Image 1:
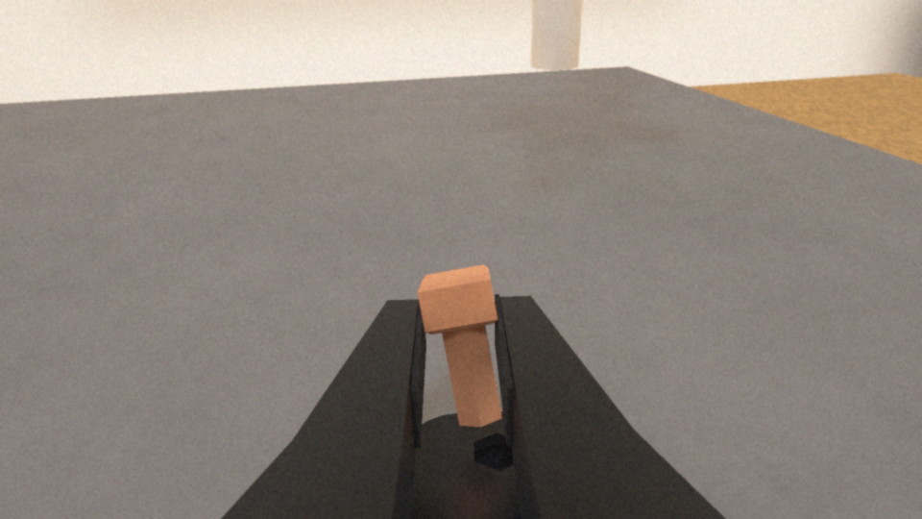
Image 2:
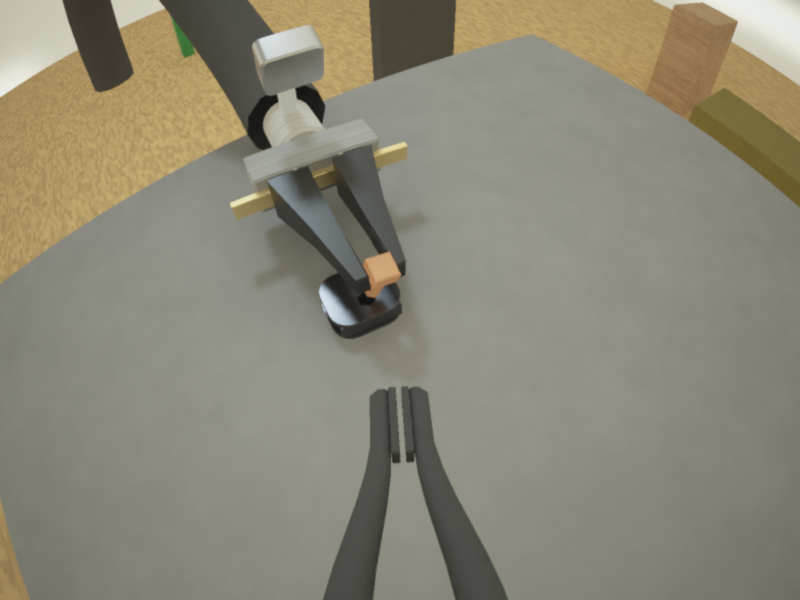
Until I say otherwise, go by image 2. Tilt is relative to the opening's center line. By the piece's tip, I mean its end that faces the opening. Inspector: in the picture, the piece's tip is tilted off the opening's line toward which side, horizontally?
Left

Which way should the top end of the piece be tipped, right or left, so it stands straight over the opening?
It should be tipped left.

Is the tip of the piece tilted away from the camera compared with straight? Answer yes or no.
yes

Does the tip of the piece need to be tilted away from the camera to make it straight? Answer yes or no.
no

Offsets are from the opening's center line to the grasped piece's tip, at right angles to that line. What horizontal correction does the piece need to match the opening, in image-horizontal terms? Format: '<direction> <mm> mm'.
left 4.1 mm
